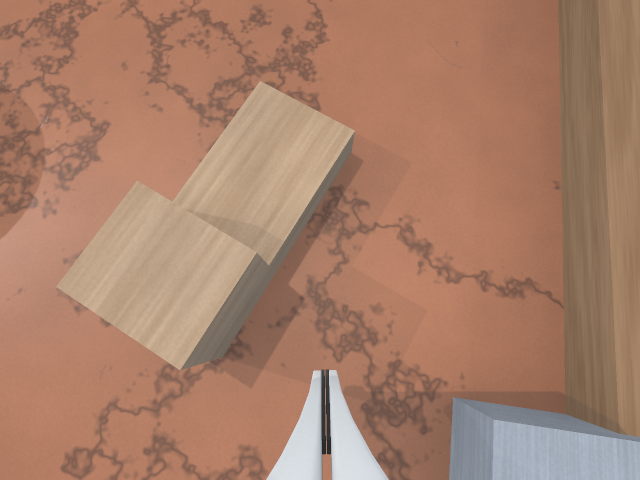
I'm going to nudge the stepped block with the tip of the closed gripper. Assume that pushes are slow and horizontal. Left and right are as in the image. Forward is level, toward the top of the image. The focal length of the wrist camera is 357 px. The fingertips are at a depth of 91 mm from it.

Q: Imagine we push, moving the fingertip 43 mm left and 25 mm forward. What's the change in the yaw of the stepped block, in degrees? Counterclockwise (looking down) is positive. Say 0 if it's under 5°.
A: -22

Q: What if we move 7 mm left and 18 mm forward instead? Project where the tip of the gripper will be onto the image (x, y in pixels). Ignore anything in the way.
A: [298, 303]

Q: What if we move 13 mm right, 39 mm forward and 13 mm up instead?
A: [376, 216]
